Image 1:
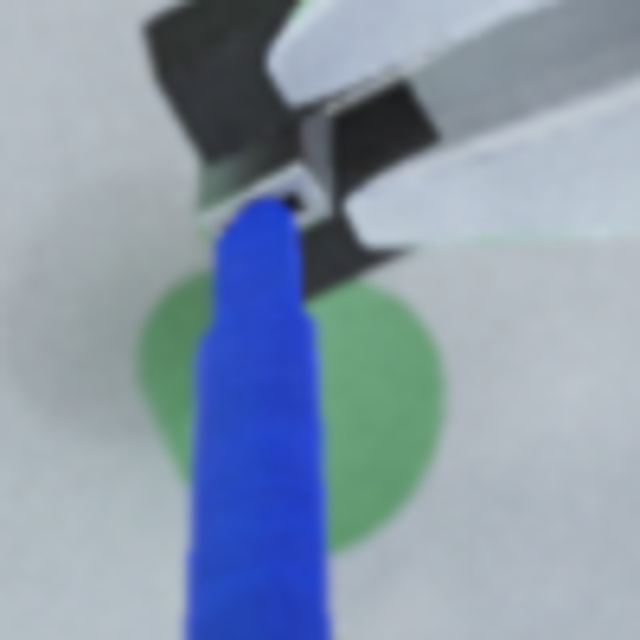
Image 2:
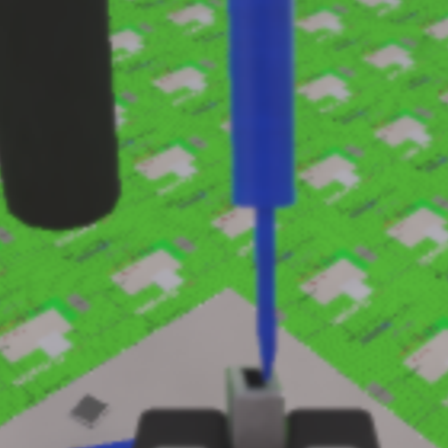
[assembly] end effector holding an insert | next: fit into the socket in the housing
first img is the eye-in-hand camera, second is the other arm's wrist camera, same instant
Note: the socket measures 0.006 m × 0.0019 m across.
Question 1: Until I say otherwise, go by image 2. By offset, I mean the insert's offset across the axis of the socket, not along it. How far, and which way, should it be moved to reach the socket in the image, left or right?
1 mm left

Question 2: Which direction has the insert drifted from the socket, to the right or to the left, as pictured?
It has drifted to the right.
